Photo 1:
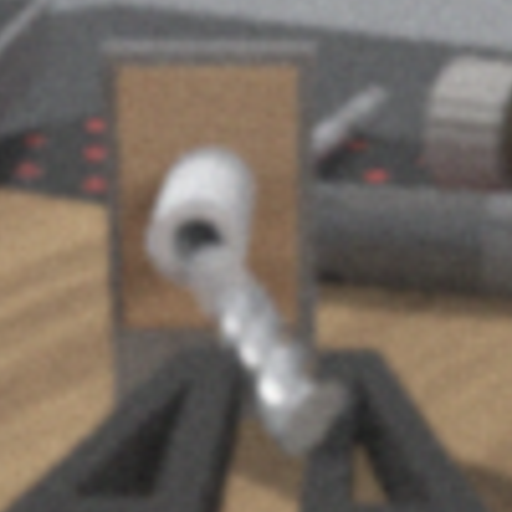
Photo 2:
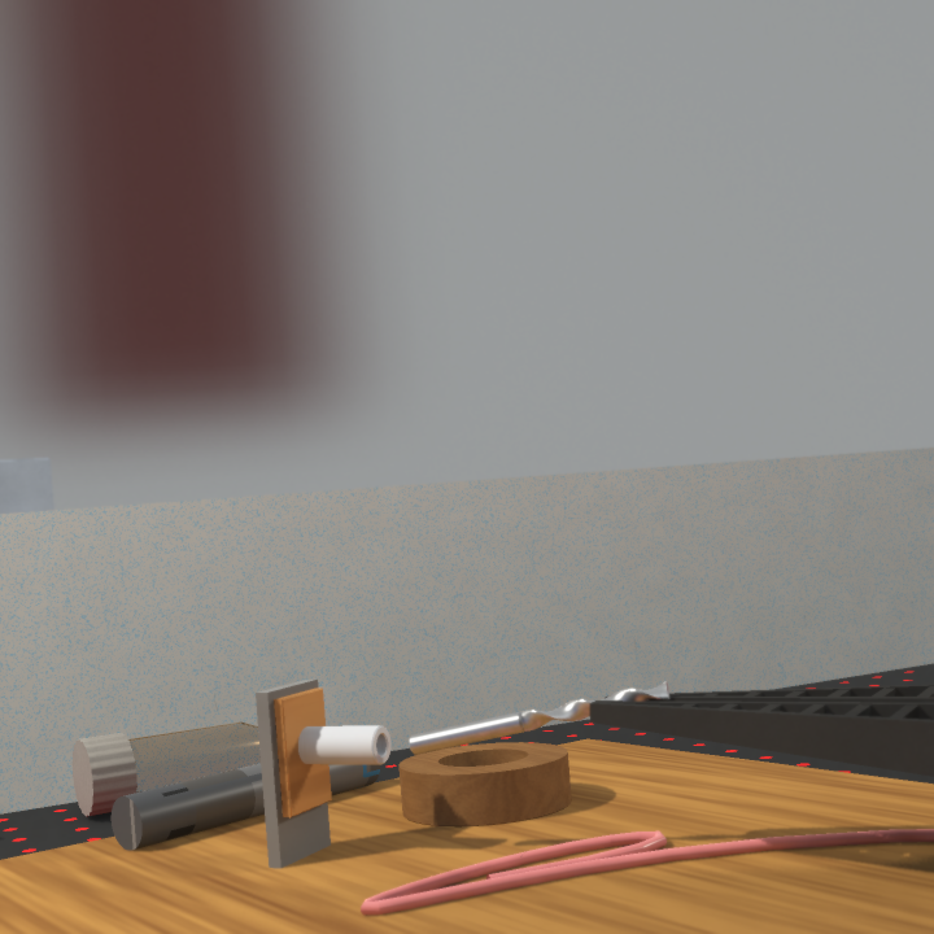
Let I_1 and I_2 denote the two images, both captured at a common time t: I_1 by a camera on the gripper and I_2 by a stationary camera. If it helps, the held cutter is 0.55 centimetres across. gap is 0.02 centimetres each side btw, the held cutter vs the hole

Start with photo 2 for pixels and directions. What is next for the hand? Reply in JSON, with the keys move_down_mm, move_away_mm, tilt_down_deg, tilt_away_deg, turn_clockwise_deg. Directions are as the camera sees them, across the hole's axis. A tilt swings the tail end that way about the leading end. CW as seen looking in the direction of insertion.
{"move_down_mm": -0.1, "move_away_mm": -2.4, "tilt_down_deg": 11, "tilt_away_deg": -7, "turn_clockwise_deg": 0}
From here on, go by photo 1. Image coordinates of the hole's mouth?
(196,244)
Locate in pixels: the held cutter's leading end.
(213,271)
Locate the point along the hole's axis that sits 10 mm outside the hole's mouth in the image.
(189,271)
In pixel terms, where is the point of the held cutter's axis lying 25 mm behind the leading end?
(236,306)
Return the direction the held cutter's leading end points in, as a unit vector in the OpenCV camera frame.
[-0.20, 0.03, 0.98]
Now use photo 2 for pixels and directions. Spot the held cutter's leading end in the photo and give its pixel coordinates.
(412,745)
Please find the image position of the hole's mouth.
(382,745)
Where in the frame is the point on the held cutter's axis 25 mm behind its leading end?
(497,727)
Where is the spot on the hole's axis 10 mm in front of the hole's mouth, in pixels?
(414,744)
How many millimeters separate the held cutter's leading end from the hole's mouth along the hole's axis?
8.1 mm
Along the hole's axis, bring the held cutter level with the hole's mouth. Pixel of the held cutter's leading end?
(386,745)
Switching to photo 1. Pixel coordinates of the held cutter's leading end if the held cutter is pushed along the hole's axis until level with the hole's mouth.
(218,249)
